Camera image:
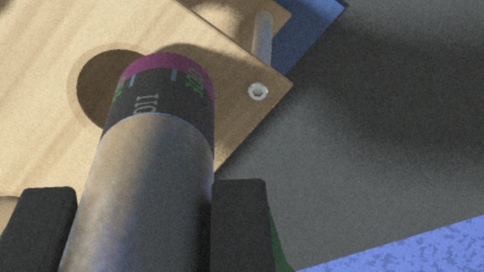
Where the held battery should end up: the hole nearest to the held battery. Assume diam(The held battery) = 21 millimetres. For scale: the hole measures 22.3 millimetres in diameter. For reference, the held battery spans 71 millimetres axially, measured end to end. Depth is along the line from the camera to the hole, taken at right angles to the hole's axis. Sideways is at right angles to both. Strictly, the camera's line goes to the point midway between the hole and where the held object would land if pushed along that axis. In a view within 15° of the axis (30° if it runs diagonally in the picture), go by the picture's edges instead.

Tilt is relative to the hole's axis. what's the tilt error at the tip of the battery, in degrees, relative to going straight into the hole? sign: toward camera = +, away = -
-2°
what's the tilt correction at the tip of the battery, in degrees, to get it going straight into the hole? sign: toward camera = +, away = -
+2°
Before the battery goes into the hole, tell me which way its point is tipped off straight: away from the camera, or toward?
Away
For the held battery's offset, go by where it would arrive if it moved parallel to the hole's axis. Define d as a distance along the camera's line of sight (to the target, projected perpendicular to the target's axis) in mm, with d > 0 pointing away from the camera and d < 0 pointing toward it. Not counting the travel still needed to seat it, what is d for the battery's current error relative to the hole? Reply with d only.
-8.0
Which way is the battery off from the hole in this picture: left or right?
right
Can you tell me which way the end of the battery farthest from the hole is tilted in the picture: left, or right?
Right
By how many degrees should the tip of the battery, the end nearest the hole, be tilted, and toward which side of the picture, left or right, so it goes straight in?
5° to the right
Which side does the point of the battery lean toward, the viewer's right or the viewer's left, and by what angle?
The viewer's left, 5°
